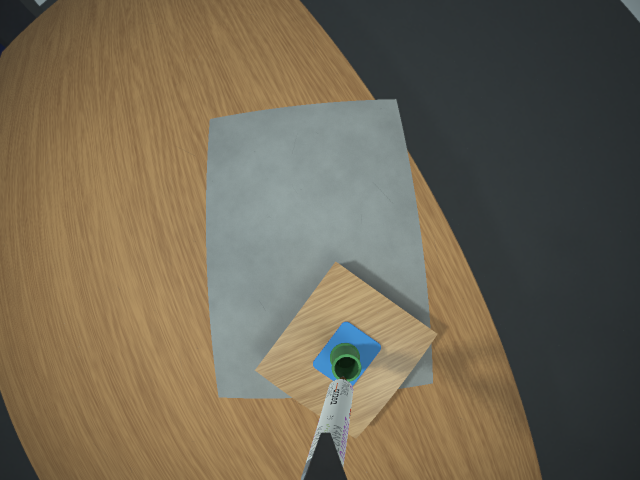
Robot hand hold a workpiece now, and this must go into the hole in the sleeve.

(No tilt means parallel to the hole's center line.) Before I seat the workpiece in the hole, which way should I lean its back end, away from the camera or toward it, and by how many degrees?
Toward the camera, by 9 degrees.

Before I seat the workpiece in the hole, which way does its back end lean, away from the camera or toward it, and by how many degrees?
Away from the camera, by 9 degrees.

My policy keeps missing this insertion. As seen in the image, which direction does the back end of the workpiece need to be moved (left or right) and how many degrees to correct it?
Right, 7 degrees

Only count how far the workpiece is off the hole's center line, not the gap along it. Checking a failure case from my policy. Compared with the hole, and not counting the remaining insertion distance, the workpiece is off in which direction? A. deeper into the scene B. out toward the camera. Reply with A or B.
A

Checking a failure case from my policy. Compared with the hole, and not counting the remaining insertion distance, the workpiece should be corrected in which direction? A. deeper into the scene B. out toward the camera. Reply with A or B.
B

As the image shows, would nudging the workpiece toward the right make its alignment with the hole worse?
No

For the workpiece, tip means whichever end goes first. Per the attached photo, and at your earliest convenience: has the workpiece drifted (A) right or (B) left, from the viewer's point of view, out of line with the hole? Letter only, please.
B

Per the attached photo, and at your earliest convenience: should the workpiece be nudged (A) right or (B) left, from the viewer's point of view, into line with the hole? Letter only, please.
A
